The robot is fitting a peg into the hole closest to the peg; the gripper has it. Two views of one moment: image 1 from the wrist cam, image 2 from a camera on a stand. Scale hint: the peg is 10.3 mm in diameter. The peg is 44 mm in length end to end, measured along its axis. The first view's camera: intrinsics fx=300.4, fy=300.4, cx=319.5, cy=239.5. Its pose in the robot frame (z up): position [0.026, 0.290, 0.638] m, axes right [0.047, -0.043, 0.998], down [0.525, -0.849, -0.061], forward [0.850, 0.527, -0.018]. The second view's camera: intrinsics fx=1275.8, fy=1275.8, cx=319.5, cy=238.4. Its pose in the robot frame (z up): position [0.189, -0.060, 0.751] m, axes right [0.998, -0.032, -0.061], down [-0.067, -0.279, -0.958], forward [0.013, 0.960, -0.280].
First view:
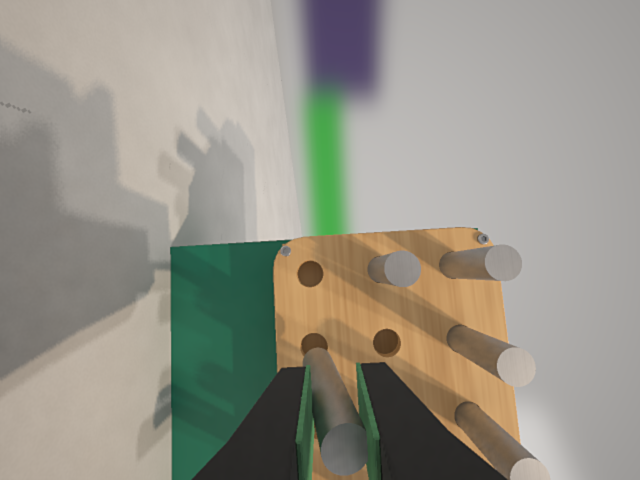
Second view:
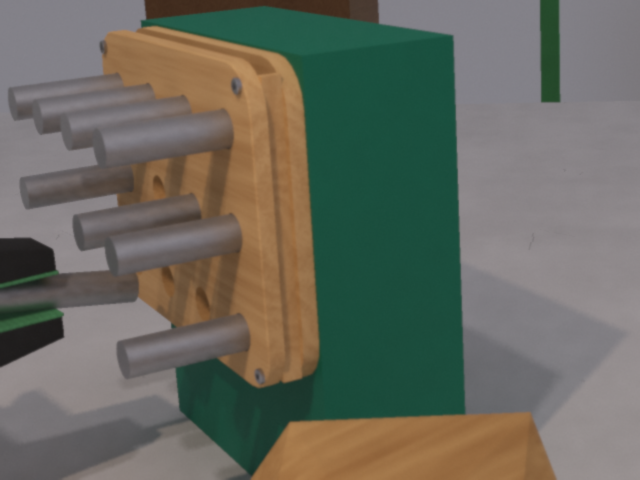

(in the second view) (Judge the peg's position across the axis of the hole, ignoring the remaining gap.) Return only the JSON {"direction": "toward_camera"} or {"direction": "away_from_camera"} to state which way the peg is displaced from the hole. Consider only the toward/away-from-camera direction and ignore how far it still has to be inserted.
{"direction": "toward_camera"}
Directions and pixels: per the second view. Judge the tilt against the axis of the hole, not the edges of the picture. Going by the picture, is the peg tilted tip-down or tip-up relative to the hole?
tip-down
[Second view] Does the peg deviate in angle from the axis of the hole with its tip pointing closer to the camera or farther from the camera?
Farther
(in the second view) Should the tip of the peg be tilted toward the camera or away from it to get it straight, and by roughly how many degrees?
Toward the camera, 8°
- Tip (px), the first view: [317, 362]
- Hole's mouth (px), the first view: [313, 346]
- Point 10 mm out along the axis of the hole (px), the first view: [312, 354]
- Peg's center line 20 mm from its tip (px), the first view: [326, 390]
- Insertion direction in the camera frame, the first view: [0.02, 0.10, 0.99]
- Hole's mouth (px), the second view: [167, 280]
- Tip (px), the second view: [131, 285]
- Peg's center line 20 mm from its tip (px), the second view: [69, 290]
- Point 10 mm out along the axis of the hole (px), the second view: [137, 286]
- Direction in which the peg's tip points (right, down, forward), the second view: [0.83, -0.05, 0.55]
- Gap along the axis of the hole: 12.4 mm
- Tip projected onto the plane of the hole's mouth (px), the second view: [170, 277]
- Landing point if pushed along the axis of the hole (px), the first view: [318, 353]
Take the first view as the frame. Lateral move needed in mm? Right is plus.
-1.7 mm
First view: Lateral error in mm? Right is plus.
1.7 mm
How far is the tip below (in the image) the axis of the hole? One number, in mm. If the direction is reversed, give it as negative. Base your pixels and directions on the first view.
2.2
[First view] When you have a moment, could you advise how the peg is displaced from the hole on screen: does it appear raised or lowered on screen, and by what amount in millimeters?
Lowered, 2.2 mm
